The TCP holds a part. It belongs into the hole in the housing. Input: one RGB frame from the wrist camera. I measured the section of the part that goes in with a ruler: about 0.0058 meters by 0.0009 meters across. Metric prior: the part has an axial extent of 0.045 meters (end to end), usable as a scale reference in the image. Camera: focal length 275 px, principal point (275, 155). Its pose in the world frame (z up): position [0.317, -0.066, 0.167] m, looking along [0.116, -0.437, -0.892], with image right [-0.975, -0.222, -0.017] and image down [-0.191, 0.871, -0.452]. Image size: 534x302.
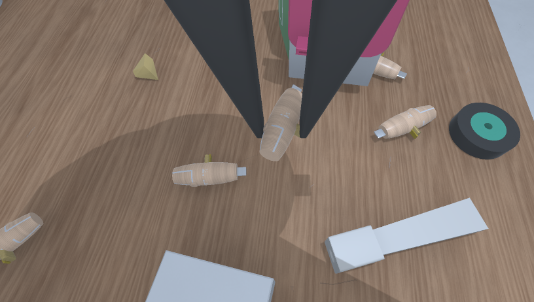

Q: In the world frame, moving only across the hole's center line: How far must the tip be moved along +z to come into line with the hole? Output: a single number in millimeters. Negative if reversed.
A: -3.4
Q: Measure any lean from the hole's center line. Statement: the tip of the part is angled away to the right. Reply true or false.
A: true
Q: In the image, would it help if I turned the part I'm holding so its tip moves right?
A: No
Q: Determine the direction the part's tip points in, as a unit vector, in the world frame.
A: [-0.10, -0.99, -0.06]
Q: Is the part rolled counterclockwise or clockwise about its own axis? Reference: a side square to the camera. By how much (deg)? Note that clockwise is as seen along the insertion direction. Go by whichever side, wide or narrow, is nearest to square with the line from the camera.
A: Hard to tell from this view: somewhere between 23° clockwise and 9° counterclockwise. A closer look or another angle would help.
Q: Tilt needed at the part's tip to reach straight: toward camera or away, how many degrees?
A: Toward, 3°
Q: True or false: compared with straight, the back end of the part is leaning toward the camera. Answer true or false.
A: true
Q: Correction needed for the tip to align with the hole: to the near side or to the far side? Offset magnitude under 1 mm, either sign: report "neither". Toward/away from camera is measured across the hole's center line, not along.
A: far side
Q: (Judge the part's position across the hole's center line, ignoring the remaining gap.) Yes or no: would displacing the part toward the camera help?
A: No
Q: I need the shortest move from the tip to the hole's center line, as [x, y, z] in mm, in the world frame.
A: [-0.1, 0.0, -3.4]
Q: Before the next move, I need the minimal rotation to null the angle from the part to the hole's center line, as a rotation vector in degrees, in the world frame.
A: [-4, 0, 9]
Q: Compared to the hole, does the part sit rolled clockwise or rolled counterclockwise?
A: clockwise
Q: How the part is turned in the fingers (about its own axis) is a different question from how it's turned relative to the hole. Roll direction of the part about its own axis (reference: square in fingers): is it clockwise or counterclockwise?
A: clockwise
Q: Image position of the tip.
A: (297, 87)
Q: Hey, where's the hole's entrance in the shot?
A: (303, 52)
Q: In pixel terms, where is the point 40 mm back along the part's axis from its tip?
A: (273, 146)
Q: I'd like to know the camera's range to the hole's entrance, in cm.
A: 17.8 cm
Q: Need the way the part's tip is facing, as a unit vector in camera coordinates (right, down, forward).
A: [0.32, -0.82, 0.48]
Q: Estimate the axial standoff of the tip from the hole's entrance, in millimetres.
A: 30.3 mm
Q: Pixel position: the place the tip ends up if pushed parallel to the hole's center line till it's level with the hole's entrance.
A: (304, 48)
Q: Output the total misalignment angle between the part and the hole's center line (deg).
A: 10°
